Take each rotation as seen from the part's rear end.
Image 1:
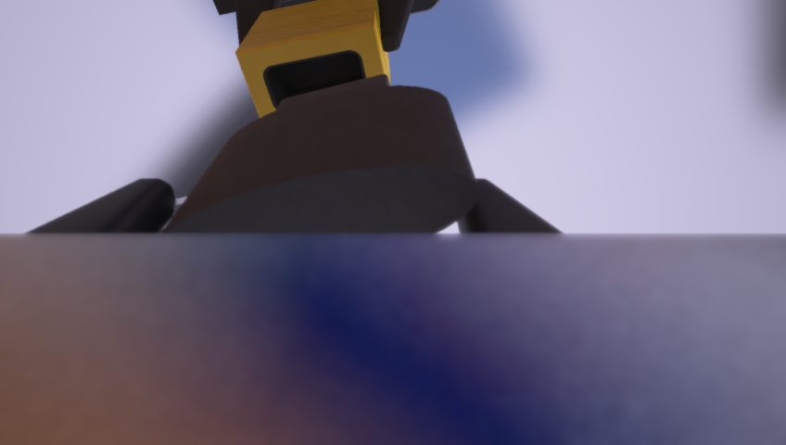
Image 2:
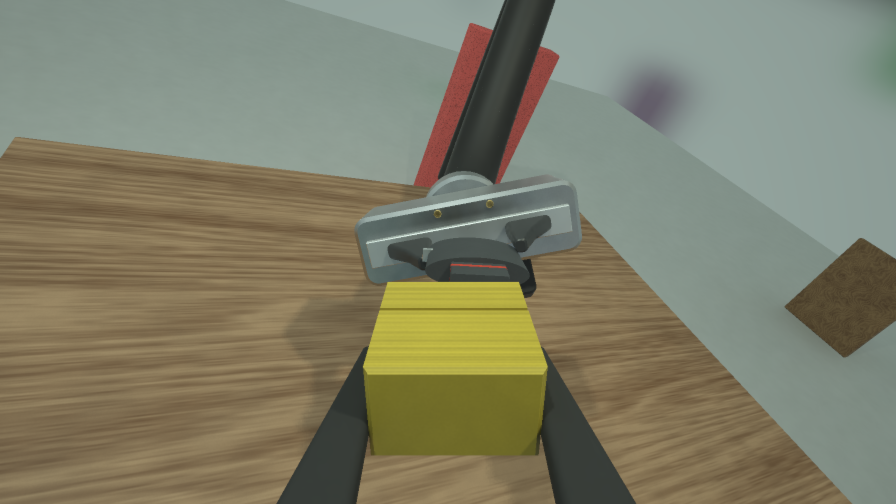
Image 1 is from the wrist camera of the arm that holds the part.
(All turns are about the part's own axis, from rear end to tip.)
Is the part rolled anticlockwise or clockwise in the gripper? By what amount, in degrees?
anticlockwise, 14°

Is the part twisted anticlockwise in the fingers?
yes
